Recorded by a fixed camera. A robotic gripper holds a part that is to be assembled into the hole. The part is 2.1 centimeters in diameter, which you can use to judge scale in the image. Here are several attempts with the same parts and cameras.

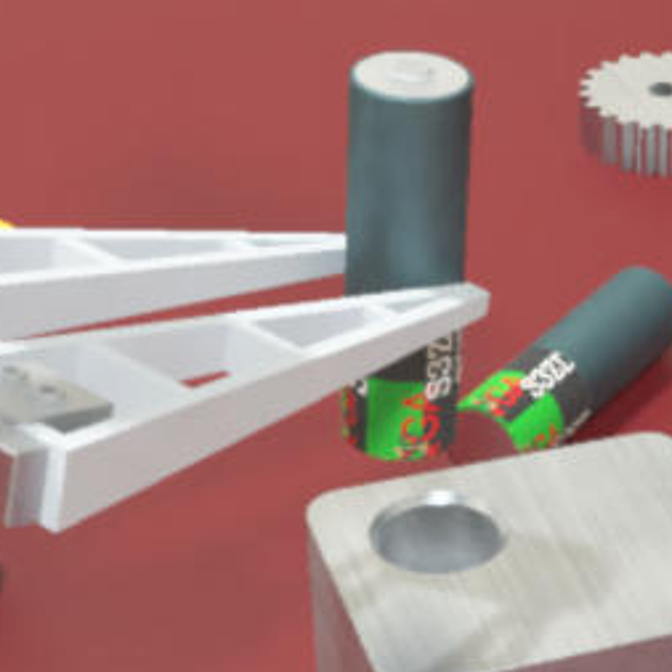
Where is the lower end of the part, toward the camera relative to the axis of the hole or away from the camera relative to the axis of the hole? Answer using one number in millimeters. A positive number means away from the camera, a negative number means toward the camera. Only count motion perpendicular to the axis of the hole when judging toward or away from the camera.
-2.1

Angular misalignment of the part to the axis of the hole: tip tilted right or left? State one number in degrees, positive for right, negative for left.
-4.0

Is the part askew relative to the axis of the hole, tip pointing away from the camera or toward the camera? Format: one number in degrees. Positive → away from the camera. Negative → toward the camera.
-3.2

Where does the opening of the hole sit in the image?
(439, 531)

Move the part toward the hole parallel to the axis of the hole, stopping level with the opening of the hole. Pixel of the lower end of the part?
(404, 539)

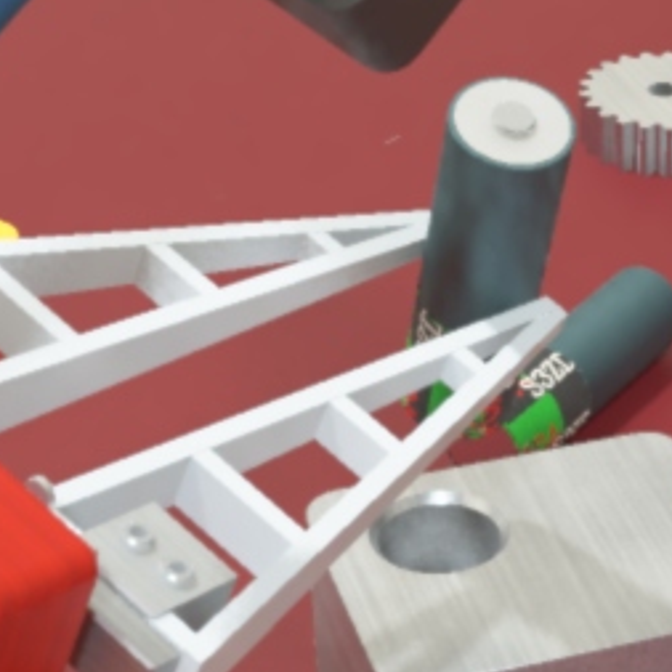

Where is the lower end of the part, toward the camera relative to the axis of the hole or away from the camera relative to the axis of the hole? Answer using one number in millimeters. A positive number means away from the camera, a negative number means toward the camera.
-0.9

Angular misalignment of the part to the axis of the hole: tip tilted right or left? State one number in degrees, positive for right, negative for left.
-8.4

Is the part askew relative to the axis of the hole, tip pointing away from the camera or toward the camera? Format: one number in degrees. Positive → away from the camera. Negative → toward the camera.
17.5

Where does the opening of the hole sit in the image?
(439, 531)

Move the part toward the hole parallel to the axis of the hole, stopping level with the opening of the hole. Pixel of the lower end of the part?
(461, 533)

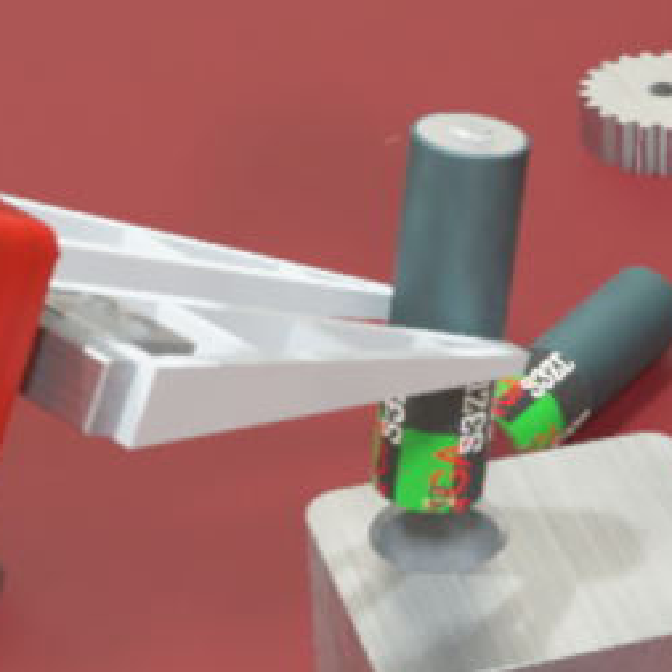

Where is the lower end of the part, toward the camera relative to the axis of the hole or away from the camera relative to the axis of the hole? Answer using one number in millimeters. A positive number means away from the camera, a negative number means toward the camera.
-0.1

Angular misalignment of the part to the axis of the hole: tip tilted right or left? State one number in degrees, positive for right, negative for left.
-8.3

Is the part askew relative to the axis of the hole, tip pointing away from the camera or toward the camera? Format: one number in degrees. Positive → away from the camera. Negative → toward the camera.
-6.7

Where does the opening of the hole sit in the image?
(439, 531)

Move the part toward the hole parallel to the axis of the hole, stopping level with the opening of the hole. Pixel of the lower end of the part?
(429, 532)

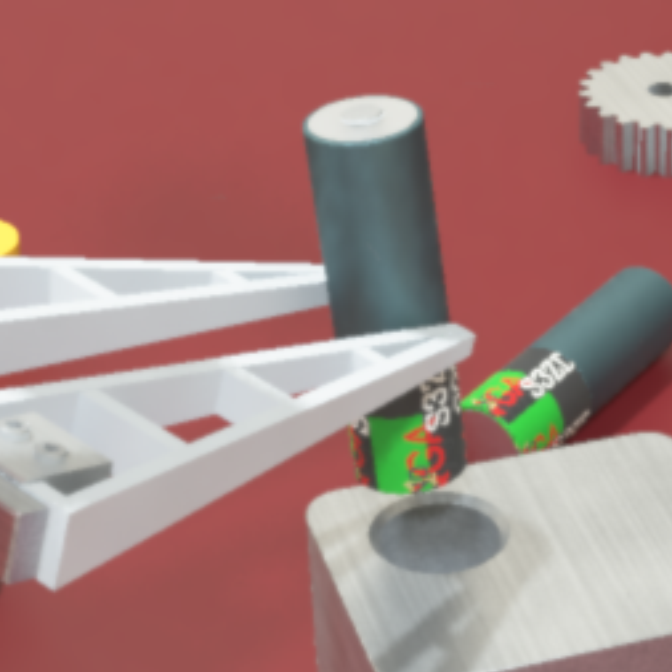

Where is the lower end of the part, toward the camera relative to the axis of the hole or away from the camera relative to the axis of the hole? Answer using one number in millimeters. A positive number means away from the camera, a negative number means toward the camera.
2.9

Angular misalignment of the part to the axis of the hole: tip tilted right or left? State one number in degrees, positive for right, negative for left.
4.7

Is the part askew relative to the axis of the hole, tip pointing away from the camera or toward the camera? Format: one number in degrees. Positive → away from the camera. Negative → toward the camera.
-4.7

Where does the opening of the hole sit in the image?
(439, 531)

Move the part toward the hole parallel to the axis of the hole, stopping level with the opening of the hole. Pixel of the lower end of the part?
(414, 523)

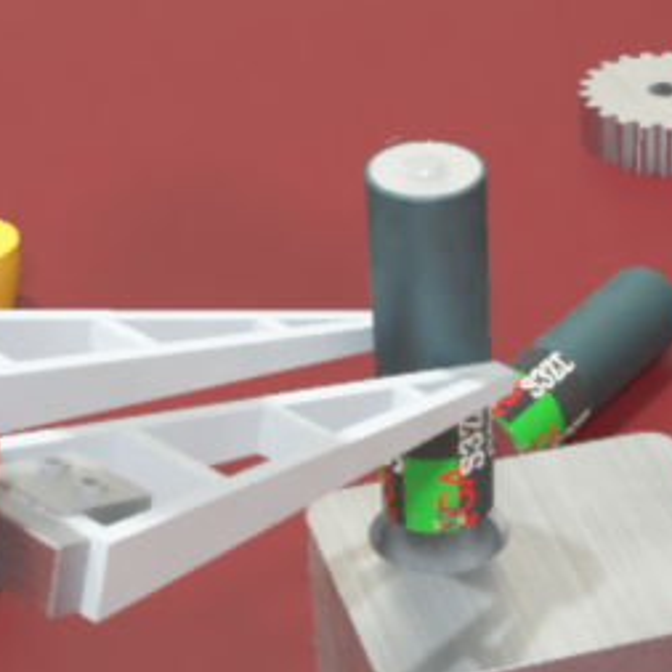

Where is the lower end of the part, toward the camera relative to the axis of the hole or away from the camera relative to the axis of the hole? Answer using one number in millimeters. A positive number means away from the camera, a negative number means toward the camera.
0.0

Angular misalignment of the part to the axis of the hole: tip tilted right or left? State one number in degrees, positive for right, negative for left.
0.0

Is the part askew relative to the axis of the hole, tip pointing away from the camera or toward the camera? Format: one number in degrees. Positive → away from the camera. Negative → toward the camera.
0.0

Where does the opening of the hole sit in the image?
(439, 531)

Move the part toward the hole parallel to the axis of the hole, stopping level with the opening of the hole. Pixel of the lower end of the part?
(439, 531)

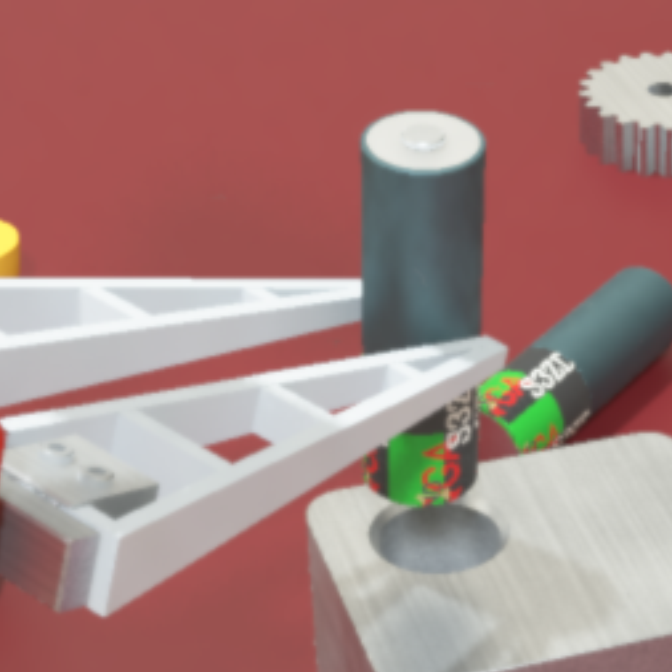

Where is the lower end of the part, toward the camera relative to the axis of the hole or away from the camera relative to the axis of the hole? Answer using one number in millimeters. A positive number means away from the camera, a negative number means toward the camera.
-3.4

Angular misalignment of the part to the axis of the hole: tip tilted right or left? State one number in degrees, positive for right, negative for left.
-2.3

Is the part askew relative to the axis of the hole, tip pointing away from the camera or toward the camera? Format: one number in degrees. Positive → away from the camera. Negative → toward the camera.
2.2

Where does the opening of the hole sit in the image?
(439, 531)

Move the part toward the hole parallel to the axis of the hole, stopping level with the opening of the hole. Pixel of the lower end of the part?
(423, 543)

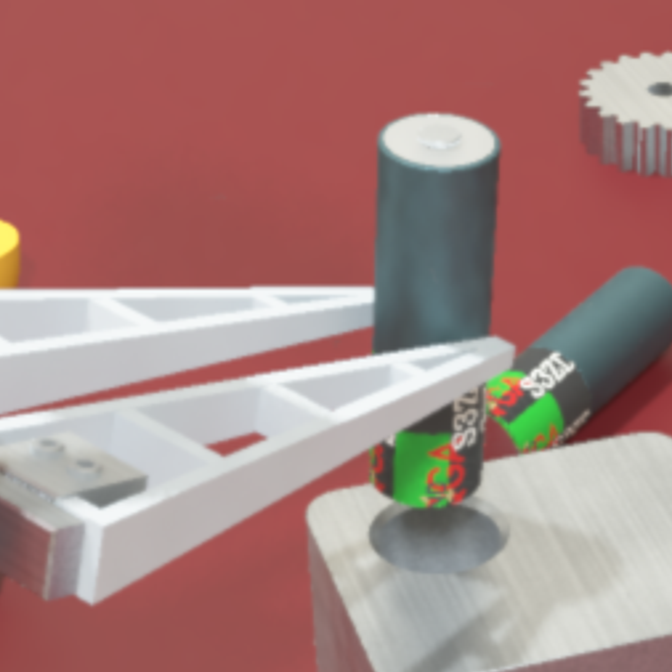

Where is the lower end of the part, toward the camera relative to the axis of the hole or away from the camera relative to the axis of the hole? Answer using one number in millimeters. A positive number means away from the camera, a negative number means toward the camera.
1.7

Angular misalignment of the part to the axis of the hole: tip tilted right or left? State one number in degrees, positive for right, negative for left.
-3.9

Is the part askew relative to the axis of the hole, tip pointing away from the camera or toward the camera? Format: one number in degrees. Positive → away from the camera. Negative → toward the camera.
-0.5

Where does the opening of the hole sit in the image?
(439, 531)

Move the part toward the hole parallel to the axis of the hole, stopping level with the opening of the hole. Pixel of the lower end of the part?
(427, 526)

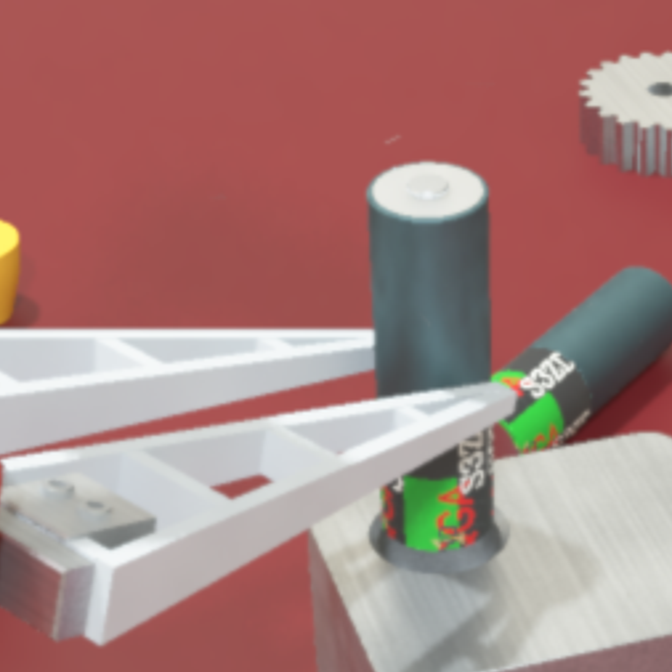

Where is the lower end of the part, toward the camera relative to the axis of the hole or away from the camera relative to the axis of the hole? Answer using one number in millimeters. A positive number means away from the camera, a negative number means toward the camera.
-0.3

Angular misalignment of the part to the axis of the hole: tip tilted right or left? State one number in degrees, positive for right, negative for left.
-0.4

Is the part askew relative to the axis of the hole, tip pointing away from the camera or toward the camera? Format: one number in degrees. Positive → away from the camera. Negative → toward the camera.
0.1

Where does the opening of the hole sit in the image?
(439, 531)

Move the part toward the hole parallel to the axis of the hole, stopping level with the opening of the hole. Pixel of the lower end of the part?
(438, 533)
